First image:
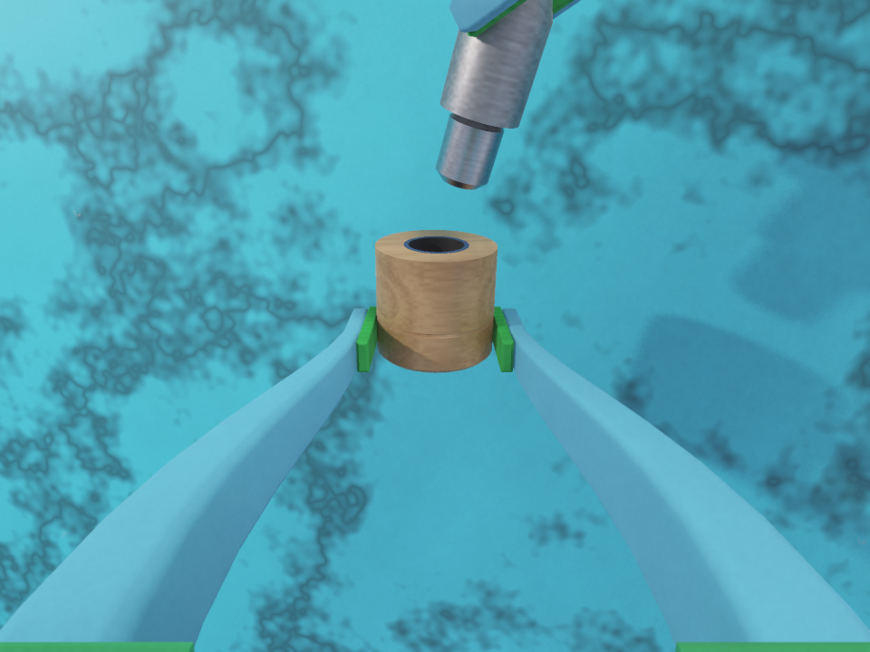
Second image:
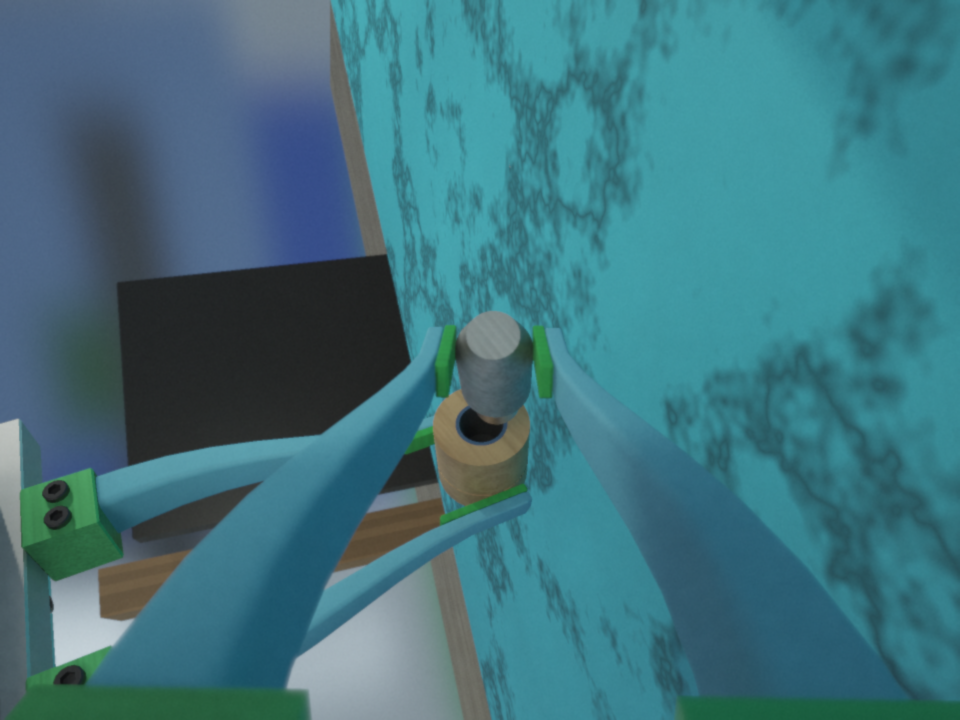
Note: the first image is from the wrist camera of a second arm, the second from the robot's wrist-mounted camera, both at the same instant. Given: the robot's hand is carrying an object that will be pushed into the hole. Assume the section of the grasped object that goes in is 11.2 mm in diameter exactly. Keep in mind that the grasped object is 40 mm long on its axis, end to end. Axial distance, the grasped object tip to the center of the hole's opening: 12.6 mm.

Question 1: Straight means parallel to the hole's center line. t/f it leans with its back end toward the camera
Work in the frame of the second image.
true

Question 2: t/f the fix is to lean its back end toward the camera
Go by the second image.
false

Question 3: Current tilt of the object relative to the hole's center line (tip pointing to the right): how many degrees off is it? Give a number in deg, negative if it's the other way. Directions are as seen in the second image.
1

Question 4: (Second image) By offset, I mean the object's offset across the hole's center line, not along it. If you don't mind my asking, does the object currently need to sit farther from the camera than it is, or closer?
farther

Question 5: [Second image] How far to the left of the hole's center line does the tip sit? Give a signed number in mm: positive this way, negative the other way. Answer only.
-4.1
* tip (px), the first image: (459, 182)
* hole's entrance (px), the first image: (436, 244)
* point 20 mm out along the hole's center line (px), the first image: (438, 145)
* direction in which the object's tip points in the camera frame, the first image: [-0.26, 0.83, 0.50]
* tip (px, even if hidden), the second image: (497, 404)
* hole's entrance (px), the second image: (481, 423)
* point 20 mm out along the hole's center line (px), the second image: (479, 376)
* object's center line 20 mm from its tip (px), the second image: (495, 373)
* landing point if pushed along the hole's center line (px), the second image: (497, 433)
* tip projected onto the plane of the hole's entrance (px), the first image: (457, 241)

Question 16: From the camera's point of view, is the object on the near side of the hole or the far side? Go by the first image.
The far side.

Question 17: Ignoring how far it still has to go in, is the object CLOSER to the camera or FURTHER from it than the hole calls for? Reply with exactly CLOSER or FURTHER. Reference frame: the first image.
FURTHER

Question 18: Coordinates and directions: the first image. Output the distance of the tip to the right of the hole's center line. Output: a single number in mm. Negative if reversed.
4.5

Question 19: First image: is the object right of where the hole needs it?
yes
